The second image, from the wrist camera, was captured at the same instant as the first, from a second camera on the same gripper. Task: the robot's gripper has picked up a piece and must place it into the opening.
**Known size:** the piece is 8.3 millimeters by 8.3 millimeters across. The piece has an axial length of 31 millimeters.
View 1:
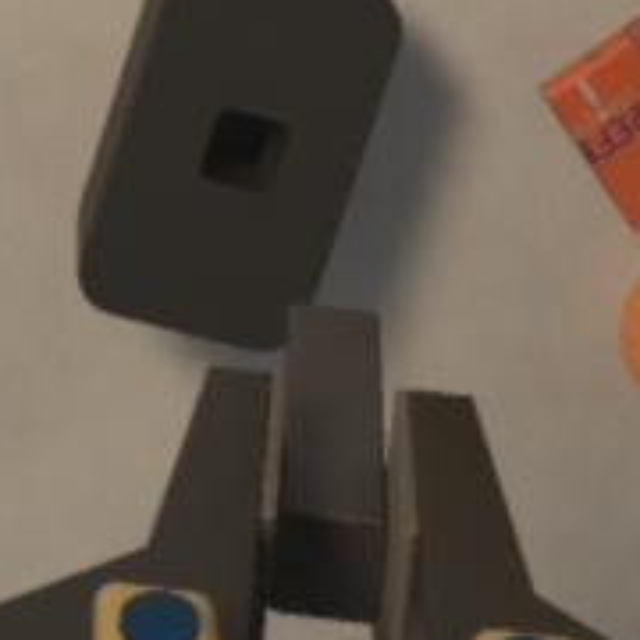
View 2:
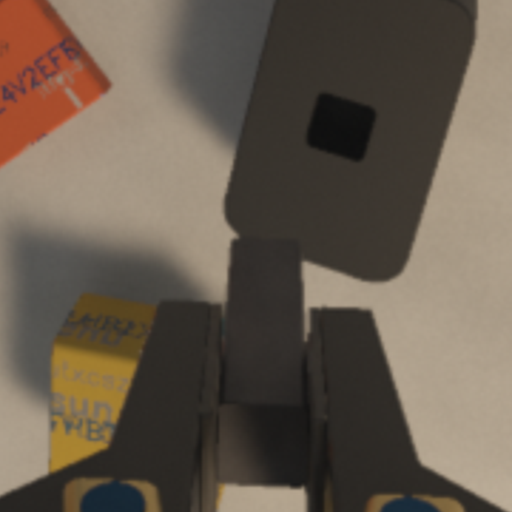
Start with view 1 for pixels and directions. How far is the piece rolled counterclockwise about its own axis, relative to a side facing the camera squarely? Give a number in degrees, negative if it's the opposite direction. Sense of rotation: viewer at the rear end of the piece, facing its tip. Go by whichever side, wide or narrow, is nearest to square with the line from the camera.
-4.4

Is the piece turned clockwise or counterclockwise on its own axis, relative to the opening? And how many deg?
13.0° counterclockwise

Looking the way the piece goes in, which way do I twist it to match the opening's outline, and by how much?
Clockwise, 13.0°

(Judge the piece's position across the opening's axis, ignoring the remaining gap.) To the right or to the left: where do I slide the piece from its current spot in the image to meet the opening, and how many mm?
To the left, 2.1 mm

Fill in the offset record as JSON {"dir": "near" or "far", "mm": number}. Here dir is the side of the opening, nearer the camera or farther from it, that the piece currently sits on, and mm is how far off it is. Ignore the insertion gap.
{"dir": "far", "mm": 3.1}

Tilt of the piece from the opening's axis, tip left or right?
Right
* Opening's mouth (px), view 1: [245, 151]
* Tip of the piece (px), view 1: [331, 347]
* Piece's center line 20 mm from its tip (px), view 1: [329, 475]
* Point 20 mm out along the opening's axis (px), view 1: [265, 214]
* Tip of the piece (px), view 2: [265, 271]
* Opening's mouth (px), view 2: [340, 127]
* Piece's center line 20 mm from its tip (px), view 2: [263, 372]
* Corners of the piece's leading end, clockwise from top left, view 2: [230, 236], [302, 239], [300, 306], [229, 303]
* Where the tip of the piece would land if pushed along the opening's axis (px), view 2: [320, 112]
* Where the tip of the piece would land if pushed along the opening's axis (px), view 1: [269, 168]

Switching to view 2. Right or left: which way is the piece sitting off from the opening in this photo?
left

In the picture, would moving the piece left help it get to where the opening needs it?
No
